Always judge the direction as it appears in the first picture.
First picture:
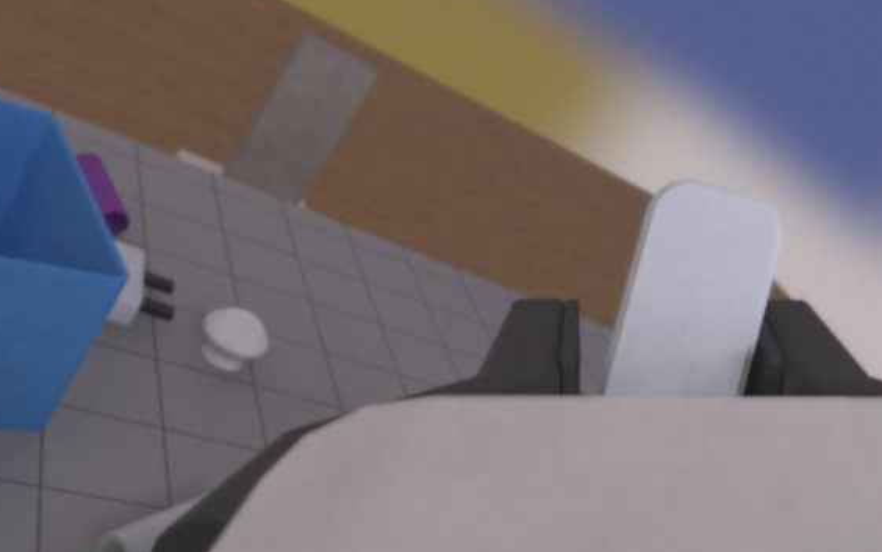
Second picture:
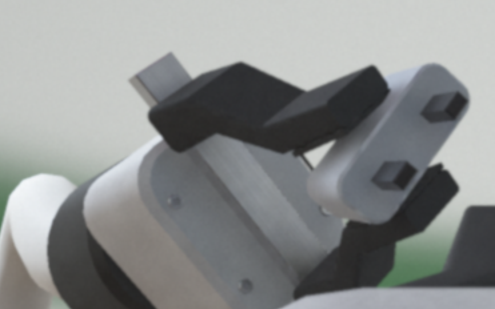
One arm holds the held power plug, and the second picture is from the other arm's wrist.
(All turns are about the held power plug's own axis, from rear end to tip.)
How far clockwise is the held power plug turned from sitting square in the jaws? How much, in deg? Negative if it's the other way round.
15

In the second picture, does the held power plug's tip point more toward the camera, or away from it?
toward
